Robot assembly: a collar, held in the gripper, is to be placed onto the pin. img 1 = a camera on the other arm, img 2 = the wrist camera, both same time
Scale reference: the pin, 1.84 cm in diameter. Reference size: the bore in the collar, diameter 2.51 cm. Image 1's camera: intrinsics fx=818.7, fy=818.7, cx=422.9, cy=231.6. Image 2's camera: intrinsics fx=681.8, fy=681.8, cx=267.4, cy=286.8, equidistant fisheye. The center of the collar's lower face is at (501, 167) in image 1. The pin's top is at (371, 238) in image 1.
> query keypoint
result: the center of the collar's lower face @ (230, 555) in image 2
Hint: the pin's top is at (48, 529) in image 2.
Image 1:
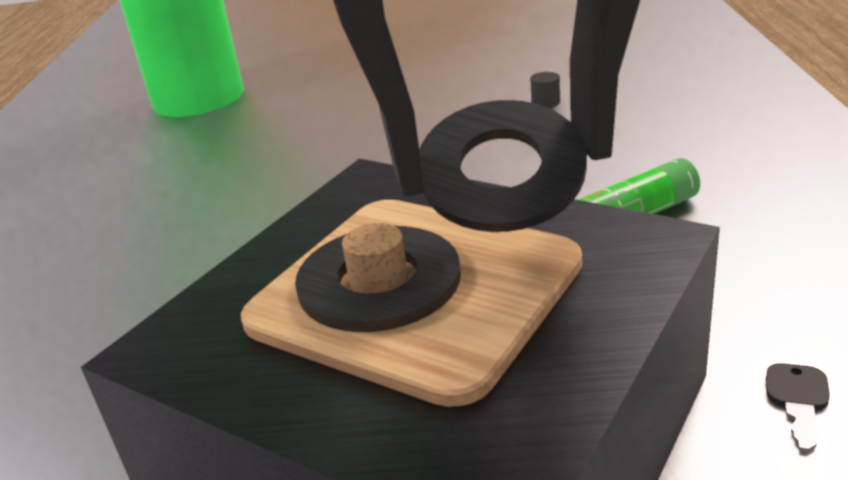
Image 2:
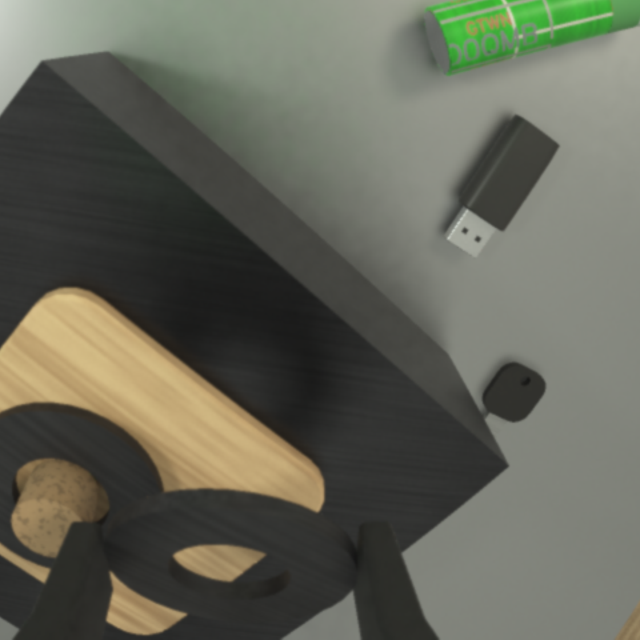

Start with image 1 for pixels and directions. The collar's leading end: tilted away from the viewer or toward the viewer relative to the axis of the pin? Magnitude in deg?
away, 19 deg
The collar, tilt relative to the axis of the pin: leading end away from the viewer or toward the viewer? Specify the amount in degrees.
away, 19 deg
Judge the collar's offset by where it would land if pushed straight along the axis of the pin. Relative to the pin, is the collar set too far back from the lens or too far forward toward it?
Too far back from the lens, 11.7 mm.
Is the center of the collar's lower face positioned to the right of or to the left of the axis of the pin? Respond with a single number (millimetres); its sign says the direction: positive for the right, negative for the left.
42.0
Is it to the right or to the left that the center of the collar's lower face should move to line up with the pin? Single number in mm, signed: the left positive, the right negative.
42.0
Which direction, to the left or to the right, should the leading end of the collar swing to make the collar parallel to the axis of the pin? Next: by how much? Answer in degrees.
left, 2 deg
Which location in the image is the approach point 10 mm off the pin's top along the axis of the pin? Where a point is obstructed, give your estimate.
(367, 210)
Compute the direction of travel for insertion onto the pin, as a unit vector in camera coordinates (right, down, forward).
[0.11, 0.85, 0.52]
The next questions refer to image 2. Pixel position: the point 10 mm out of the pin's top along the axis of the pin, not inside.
(38, 558)
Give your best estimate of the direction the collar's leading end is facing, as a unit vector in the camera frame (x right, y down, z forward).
[0.07, -0.63, 0.77]
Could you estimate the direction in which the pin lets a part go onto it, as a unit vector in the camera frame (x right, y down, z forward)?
[-0.02, -0.36, 0.93]
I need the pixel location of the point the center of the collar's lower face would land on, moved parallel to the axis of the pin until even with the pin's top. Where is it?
(232, 516)
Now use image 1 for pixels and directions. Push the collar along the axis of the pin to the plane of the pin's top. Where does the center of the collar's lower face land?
(503, 203)
